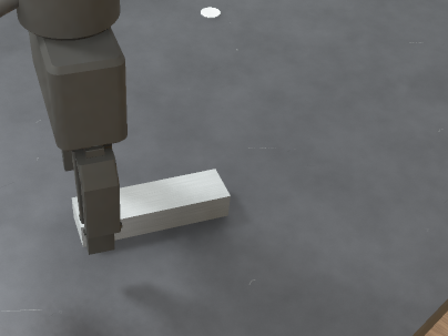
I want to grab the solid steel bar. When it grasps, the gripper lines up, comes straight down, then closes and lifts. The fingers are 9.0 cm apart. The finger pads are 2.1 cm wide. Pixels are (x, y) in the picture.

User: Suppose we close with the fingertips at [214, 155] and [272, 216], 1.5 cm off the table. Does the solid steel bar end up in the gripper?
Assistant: No.
